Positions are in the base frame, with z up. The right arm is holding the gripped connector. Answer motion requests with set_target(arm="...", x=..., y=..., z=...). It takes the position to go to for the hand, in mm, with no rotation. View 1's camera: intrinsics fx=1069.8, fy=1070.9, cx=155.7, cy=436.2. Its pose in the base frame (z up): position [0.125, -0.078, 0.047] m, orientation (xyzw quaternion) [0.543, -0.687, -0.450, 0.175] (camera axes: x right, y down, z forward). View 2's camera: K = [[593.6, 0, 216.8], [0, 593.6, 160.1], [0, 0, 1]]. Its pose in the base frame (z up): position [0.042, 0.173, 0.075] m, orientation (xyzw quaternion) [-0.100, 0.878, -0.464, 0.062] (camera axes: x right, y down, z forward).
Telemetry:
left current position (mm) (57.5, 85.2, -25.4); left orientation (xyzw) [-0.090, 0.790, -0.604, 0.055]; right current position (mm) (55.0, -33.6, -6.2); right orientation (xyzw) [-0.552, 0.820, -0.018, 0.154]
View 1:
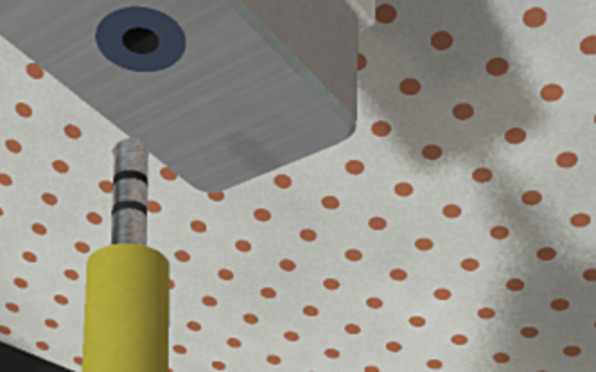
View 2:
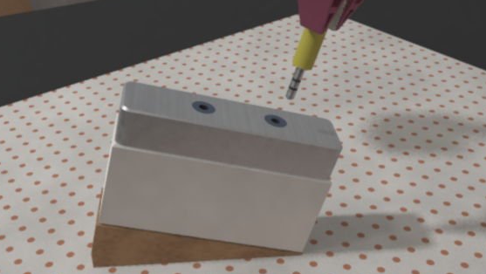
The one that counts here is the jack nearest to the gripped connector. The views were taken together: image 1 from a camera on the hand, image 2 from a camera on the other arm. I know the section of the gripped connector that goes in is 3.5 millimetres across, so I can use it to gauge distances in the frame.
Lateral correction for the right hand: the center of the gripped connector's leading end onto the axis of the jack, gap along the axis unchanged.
set_target(arm="right", x=57.0, y=-34.5, z=-5.8)
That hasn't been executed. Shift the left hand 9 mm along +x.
set_target(arm="left", x=66.5, y=85.2, z=-25.4)
